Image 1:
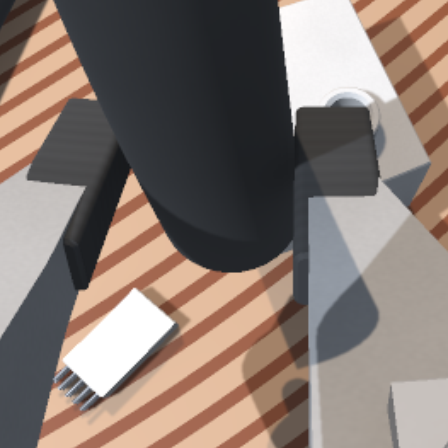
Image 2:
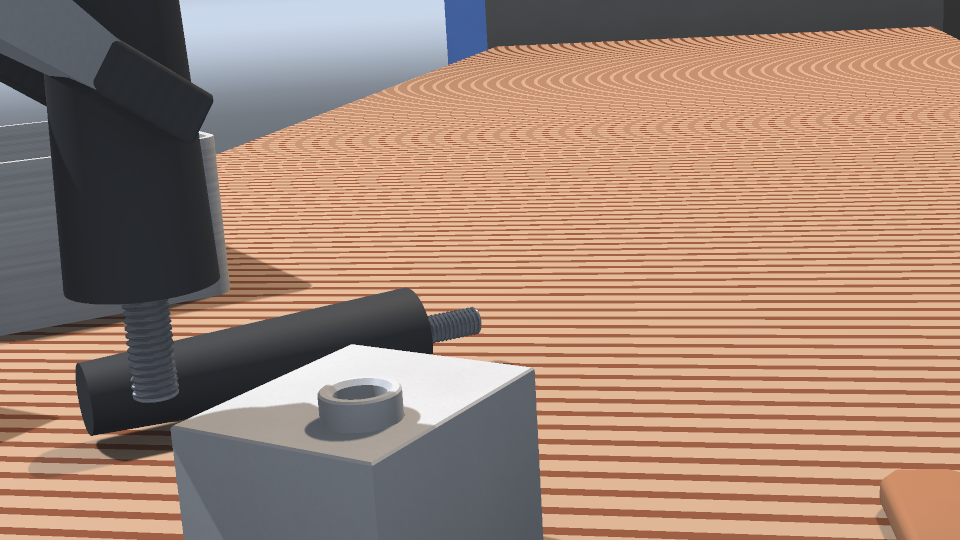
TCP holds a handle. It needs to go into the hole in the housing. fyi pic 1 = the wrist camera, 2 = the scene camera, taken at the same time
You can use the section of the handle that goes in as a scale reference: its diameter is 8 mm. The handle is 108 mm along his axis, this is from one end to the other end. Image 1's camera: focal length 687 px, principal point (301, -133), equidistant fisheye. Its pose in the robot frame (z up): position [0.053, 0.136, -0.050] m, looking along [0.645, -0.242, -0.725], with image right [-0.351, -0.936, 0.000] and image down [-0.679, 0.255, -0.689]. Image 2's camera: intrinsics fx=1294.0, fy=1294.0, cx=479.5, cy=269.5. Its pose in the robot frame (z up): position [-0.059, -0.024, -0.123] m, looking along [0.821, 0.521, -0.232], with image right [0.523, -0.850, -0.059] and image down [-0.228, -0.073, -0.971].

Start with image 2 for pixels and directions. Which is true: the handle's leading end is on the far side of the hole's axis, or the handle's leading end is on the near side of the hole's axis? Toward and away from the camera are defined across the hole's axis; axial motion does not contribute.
far side
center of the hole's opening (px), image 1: (348, 114)
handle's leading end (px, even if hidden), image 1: (238, 229)
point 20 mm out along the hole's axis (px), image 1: (354, 75)
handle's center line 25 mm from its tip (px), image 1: (227, 196)
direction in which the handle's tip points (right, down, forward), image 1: [-0.01, 0.69, 0.72]
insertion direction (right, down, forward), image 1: [0.00, 0.69, 0.72]
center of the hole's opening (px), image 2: (359, 388)
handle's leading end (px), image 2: (156, 395)
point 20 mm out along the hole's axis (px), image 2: (349, 273)
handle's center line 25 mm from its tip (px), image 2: (139, 252)
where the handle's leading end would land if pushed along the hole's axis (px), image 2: (156, 396)
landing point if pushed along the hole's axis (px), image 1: (238, 229)
